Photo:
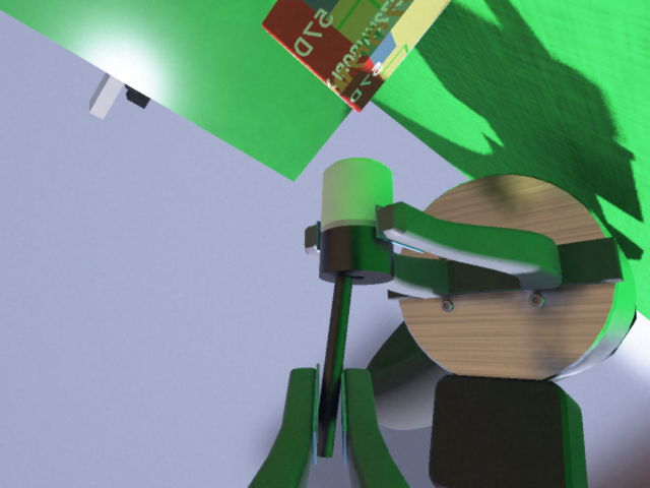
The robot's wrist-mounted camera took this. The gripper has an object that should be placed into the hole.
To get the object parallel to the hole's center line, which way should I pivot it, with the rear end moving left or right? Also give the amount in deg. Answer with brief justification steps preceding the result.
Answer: Tip at (344, 278)
30 mm back along its center line: (327, 417)
If it were straight, that would be at (341, 419)
The difference has a component of 14.0 px left
At about 4.76 px/mm, that's 14.0 / 4.76 = 2.9 mm
Its rear end leans asin(2.9 / 30) = 6° that way, so its tip points right
Answer: 6° right
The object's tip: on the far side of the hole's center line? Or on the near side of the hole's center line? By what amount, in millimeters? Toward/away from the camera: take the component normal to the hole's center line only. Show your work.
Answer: Tip at (344, 278), hole at (356, 278)
Gap along the axis ≈ 0.4 mm
Pushed straight in, it lands at (344, 276)
Its miss has a component of 1.0 px to the near side
Scale that way ≈ 0.85 px/mm
Offset = 1.0 / 0.85 = 1.2 mm
Answer: 1.2 mm to the near side
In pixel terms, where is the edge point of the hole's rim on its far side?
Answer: (355, 280)
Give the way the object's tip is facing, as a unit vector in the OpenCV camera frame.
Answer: [0.13, -0.95, 0.27]
